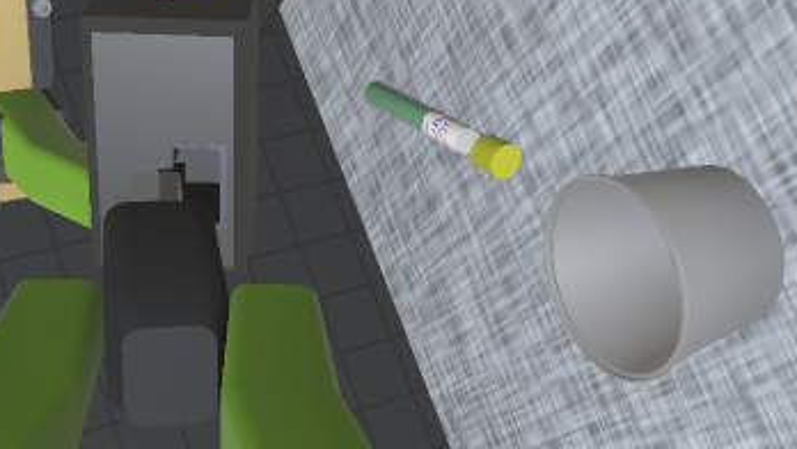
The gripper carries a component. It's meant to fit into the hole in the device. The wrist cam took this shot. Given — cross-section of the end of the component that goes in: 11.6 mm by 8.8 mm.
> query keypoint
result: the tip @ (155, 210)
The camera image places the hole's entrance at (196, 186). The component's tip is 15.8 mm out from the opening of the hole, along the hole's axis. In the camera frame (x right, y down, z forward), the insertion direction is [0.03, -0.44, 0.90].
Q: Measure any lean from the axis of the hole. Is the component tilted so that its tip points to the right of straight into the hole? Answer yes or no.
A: no
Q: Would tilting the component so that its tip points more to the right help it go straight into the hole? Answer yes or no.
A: yes
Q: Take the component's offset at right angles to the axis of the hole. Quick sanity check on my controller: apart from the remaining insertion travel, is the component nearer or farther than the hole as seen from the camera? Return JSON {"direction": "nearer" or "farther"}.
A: {"direction": "nearer"}
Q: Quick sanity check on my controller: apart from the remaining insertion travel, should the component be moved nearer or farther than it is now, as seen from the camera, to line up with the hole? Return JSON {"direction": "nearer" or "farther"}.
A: {"direction": "farther"}
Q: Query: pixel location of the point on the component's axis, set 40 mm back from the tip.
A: (169, 364)
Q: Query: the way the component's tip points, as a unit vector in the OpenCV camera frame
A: [-0.14, -0.44, 0.89]
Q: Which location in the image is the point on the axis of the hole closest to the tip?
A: (184, 232)
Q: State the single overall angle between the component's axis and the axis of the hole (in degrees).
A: 10°
